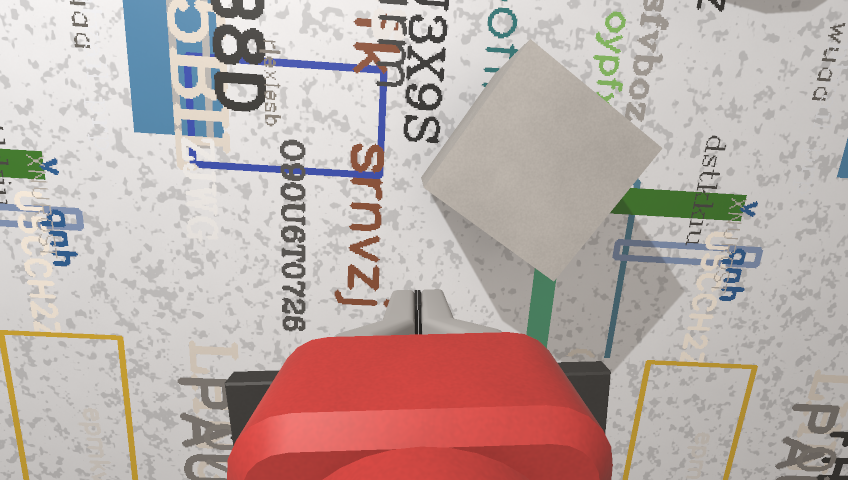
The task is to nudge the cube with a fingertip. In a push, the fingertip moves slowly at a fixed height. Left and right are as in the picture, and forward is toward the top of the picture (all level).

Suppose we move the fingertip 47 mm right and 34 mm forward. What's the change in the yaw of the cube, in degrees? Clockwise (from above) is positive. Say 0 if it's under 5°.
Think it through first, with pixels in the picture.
The push goes from (418, 316) to (538, 232).
In the picture, it goes mostly right.
The center of mass is at (520, 165). Projected to the push's height, it's at (531, 166).
The push's line passes below the center of mass.
Pushing right, below the center of mass, turns it counterclockwise.
Answer: -29

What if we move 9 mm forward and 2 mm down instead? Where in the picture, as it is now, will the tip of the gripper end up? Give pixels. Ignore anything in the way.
(418, 292)

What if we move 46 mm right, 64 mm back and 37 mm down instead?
(505, 401)

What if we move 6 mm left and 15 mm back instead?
(403, 349)

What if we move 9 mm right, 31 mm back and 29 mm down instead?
(435, 351)
